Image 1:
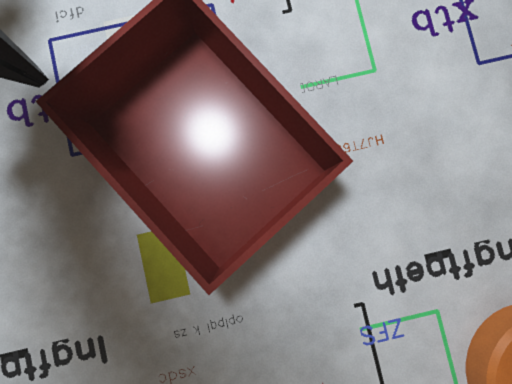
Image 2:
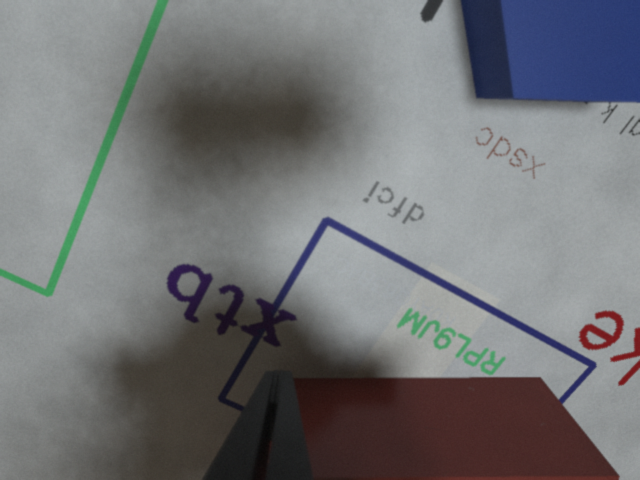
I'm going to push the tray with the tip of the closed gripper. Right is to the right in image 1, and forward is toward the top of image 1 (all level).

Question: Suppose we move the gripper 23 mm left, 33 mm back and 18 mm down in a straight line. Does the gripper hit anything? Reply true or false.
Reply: false
